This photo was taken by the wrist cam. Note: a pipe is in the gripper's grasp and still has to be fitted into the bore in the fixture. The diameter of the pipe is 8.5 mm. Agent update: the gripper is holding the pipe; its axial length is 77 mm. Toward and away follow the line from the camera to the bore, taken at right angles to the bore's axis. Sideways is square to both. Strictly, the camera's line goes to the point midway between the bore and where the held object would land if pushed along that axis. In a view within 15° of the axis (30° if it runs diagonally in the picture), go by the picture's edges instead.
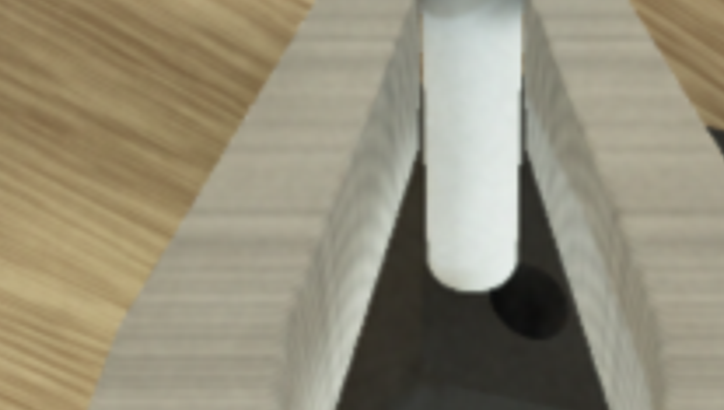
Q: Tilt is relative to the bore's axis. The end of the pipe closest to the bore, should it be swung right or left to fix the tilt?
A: It should be swung left.
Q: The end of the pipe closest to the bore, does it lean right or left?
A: It leans right.
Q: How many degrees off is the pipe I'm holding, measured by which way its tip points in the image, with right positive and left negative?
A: 22°
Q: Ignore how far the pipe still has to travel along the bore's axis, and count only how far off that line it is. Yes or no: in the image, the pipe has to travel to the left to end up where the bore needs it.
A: No
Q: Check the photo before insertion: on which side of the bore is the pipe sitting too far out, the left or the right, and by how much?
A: The left, 7.1 mm
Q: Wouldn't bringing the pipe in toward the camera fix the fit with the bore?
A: No
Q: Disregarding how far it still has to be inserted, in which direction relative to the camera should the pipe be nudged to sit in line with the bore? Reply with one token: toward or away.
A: away
